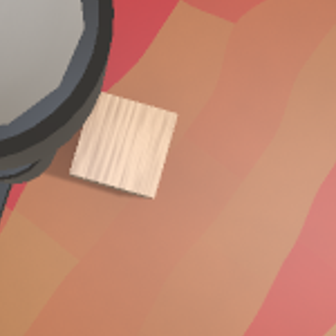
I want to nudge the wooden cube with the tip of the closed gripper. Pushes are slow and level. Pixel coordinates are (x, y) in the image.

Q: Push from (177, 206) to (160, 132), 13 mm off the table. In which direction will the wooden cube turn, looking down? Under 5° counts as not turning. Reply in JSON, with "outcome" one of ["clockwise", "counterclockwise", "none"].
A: {"outcome": "counterclockwise"}
